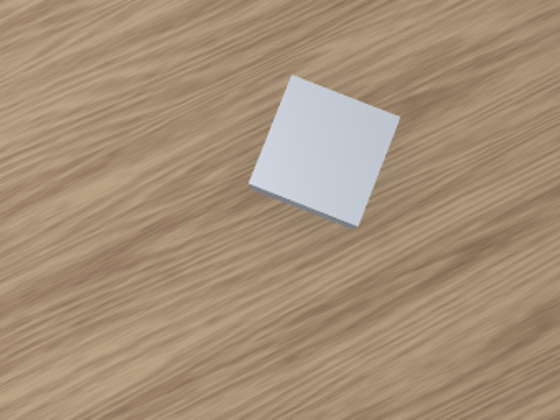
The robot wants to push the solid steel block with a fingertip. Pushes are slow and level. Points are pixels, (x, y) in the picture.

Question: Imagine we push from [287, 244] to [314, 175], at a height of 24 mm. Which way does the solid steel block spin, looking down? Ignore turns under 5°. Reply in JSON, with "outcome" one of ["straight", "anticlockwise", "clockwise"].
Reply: {"outcome": "straight"}
